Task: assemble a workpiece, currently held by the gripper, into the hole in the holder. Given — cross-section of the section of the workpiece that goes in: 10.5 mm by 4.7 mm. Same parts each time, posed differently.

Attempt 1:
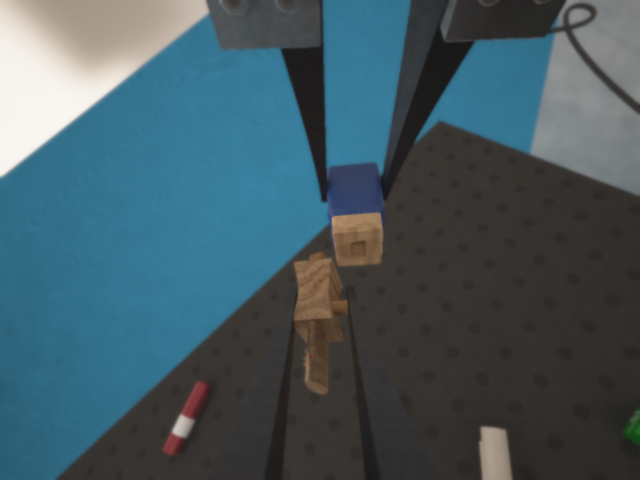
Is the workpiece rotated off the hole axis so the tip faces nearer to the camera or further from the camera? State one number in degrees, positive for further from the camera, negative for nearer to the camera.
1
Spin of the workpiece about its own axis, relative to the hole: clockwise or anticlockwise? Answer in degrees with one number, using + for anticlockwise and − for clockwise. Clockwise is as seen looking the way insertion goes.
6
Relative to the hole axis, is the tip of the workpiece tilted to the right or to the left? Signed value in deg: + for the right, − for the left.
1
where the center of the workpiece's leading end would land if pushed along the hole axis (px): (319, 250)

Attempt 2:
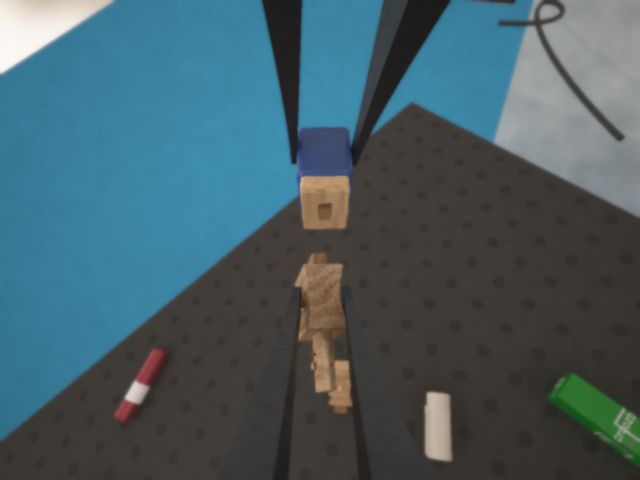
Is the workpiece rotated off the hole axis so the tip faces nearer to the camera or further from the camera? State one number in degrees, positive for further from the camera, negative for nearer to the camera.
-5
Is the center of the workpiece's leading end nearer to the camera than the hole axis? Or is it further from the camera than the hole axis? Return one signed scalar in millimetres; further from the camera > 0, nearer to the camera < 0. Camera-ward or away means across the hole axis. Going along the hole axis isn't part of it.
3
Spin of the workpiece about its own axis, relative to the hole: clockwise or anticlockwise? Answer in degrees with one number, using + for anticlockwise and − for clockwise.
-13
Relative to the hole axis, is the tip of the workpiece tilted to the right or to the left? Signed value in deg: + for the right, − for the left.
-4
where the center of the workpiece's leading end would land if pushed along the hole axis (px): (316, 217)

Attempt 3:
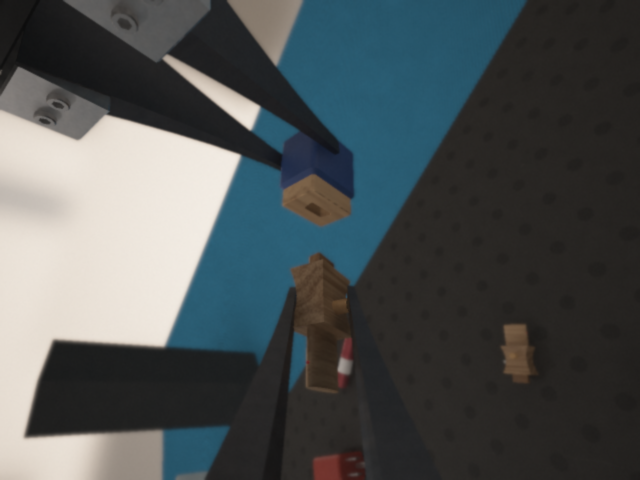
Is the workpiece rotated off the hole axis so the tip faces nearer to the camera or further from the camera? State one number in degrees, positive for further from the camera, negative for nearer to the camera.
5
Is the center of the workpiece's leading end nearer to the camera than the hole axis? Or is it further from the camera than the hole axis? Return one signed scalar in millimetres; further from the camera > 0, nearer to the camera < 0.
-4
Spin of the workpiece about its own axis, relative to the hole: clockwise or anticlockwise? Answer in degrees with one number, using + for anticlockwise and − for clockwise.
-11
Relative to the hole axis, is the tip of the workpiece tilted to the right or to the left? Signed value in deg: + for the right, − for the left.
-2
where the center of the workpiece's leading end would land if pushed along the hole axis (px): (322, 205)
